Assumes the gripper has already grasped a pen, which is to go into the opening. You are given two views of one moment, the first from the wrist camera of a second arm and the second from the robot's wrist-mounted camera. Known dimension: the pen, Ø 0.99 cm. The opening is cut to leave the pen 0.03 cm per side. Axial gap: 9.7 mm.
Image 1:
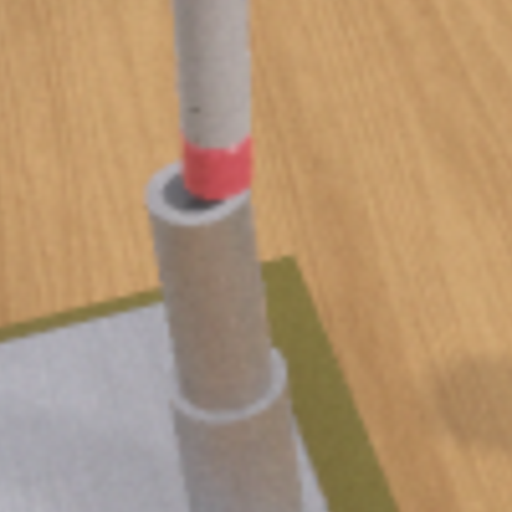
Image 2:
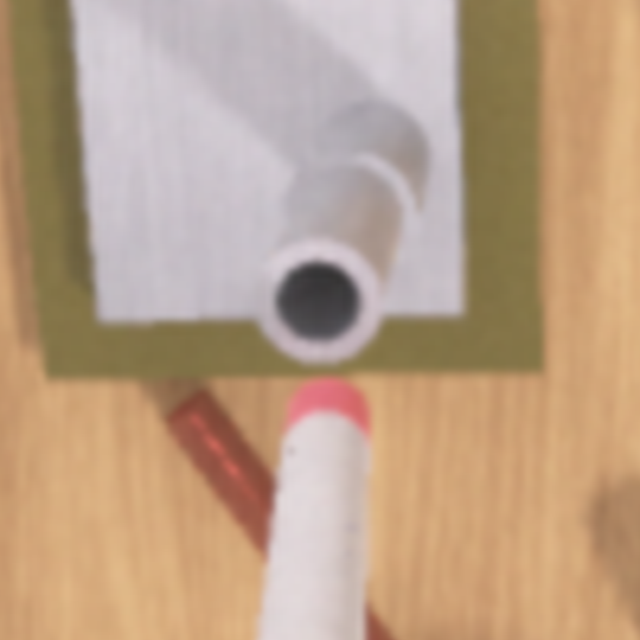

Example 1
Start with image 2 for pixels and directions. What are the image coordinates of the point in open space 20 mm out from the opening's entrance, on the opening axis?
(298,355)
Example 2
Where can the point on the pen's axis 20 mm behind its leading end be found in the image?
(323,491)
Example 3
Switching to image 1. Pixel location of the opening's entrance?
(197,189)
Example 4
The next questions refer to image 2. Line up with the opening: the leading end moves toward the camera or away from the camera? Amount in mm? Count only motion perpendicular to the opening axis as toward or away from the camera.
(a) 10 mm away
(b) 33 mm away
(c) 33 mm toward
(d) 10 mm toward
d
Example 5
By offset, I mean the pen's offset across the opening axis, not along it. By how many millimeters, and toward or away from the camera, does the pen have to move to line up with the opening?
10 mm toward the camera.
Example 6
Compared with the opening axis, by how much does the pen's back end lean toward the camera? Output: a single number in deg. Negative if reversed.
-2.7
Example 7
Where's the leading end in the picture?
(329,413)
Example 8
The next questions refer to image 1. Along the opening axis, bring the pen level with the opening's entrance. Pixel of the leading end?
(225,232)
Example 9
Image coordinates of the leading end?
(218,180)
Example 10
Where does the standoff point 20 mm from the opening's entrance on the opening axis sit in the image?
(180,83)
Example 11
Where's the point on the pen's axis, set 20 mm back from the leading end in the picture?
(213,72)
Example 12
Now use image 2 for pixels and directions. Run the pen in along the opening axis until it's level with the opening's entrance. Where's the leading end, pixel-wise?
(337,385)
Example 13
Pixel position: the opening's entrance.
(318,301)
